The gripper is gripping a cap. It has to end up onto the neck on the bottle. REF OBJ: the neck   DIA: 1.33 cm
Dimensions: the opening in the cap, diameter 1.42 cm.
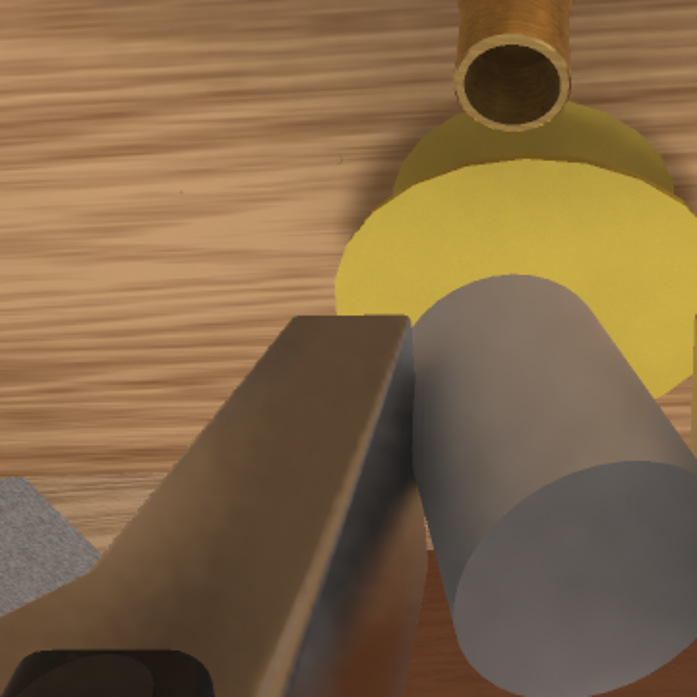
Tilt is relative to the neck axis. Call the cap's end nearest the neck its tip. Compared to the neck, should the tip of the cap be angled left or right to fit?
Right.
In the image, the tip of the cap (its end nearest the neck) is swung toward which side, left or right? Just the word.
left
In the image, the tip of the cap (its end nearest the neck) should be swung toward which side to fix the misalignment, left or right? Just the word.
right
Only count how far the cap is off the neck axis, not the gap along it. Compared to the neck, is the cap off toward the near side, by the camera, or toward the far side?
Toward the far side, 1.1 mm.
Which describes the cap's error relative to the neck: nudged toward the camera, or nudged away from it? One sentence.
It's nudged away from the camera.
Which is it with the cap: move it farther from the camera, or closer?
Move it closer to the camera, 1.1 mm.
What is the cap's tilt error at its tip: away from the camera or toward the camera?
The tip is off by 20° away from the camera.
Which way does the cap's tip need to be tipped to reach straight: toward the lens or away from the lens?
Toward the lens, by 20°.
